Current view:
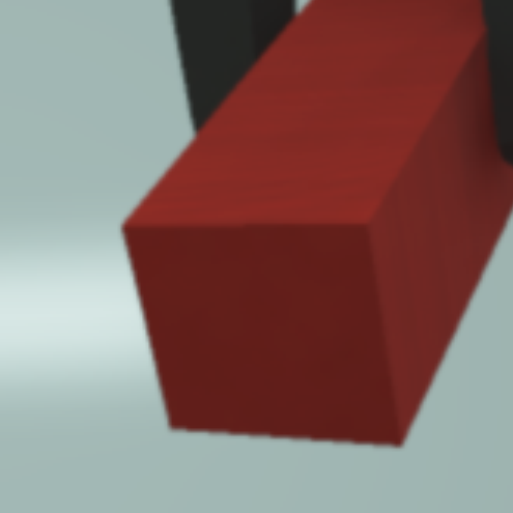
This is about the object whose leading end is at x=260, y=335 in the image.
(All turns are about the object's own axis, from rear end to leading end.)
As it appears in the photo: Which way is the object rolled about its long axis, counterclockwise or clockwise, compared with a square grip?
clockwise
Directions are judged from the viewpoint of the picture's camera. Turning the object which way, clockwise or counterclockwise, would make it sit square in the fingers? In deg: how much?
13 degrees counterclockwise
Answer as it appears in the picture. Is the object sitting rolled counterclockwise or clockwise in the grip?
clockwise
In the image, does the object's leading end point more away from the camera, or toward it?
toward
